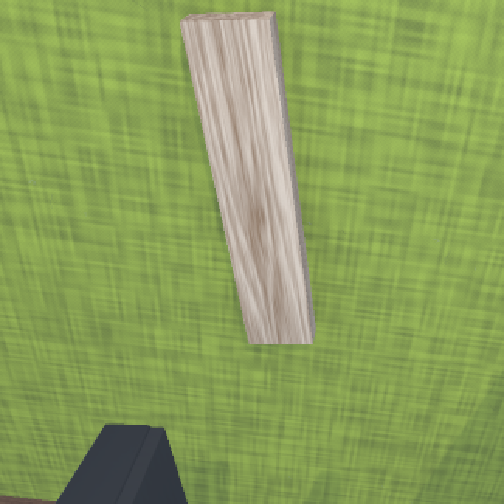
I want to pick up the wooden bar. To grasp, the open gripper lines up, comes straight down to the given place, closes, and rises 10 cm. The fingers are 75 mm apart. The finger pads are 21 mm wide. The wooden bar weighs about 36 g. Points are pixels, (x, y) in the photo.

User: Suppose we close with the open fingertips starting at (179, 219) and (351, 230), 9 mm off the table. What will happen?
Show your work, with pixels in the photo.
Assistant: Way in: clear.
The fingers overlap it by 3 mm from their tips.
Width at the pads: 33 mm
Once gripped, the pads press on it head-on.
Weight: about 36 g
Center of mass: (260, 203), 9 mm horizontally from the middle of where it's gripped
The pads can hold that.
Answer: It's held firmly, and lifts cleanly.
